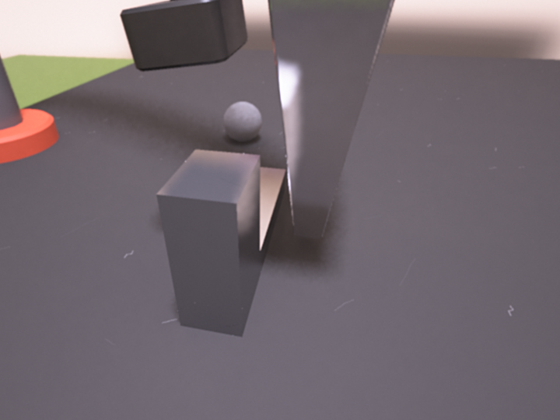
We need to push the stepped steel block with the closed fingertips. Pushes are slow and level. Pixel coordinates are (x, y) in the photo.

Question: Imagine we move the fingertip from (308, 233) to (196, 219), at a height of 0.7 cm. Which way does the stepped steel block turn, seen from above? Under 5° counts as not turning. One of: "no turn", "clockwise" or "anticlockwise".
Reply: anticlockwise
